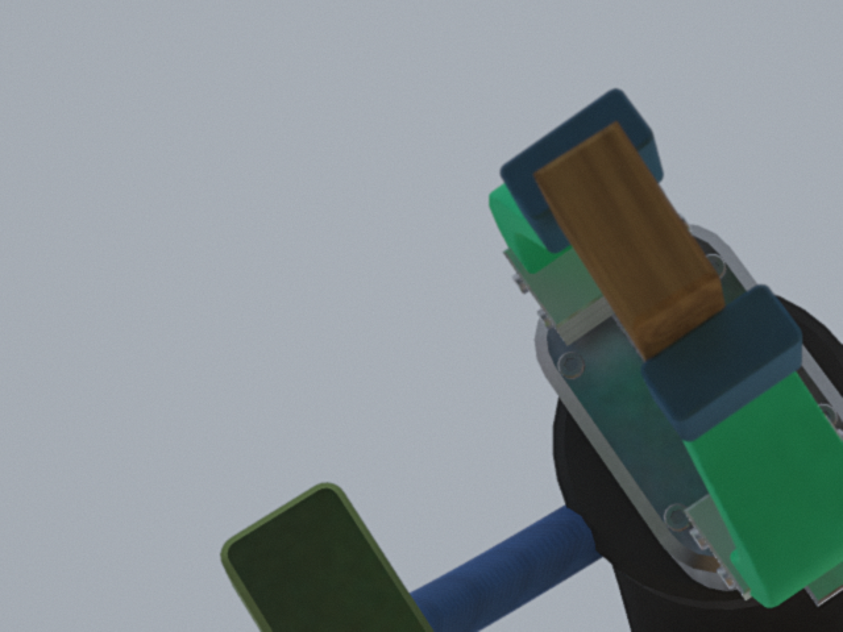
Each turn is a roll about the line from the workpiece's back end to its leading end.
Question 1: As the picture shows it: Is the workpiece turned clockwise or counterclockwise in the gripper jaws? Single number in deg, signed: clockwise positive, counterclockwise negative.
+3
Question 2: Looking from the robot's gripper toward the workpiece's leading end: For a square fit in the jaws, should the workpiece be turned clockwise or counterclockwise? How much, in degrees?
Clockwise, 3°
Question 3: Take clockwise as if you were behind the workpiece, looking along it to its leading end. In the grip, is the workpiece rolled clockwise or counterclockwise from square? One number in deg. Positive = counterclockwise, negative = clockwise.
+3
